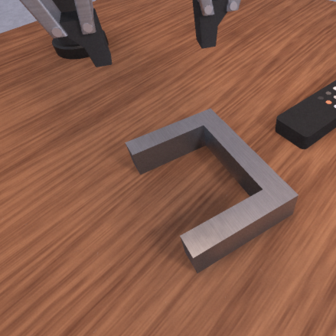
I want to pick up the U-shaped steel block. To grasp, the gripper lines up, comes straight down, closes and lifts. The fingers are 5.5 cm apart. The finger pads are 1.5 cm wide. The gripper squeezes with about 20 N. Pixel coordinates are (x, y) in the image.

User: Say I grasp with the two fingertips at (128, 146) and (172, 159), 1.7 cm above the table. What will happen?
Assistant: It swings in the fingers, since they grip too far from its center of mass.
